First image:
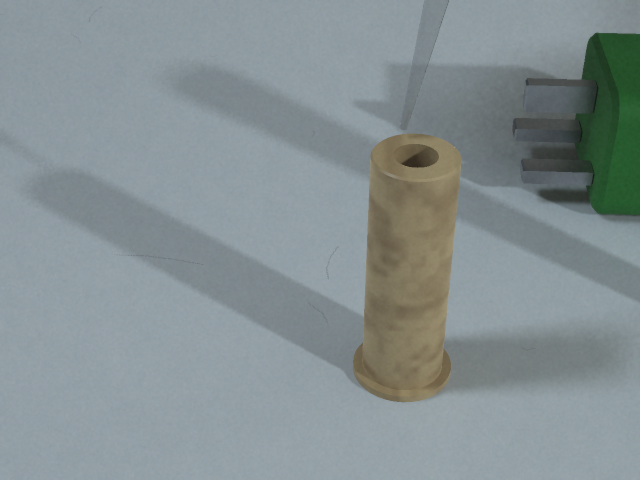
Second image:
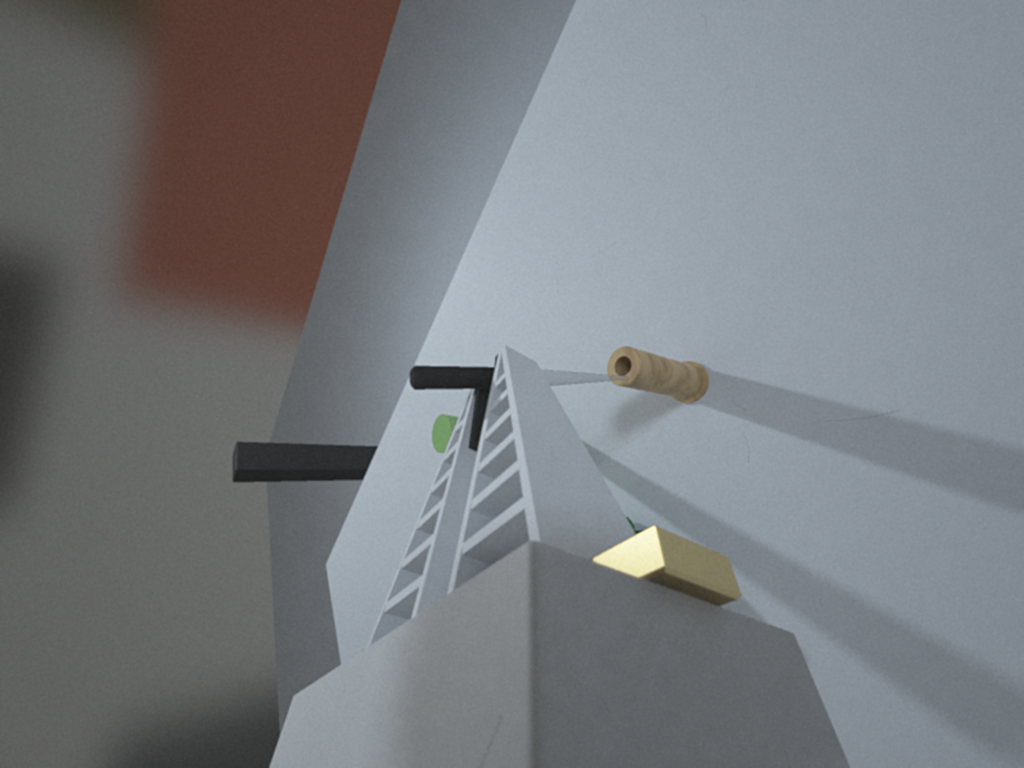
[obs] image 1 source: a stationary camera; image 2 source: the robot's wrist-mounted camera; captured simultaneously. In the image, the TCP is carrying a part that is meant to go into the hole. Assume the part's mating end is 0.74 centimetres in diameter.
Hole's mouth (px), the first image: [416, 155]
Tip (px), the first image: [403, 128]
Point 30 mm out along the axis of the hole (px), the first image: [425, 12]
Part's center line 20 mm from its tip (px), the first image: [427, 34]
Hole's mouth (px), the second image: [622, 366]
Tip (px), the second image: [628, 378]
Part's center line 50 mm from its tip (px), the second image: [528, 377]
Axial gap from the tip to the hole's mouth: 2 mm
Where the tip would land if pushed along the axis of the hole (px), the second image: [631, 378]
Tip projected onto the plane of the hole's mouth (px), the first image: [402, 137]
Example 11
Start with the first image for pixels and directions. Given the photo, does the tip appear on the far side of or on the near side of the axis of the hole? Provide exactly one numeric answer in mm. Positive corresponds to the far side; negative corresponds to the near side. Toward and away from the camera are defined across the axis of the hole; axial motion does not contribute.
7
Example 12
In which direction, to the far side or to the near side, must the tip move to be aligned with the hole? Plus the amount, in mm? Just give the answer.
Near side, 7 mm
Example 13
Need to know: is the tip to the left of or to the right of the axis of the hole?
Left
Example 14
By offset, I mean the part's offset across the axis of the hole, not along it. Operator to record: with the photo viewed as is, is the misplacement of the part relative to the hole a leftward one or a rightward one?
Leftward
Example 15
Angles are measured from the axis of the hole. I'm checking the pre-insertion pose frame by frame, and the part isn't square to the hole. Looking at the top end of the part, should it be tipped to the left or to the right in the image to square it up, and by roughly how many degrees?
To the left, about 10°
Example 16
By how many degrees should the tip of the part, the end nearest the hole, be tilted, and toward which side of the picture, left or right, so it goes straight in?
10° to the right
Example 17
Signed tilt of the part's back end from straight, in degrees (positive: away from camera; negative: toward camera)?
+5°
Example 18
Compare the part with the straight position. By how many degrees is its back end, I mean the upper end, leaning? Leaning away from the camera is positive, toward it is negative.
+5°
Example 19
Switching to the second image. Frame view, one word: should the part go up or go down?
up
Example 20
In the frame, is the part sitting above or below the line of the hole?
Below
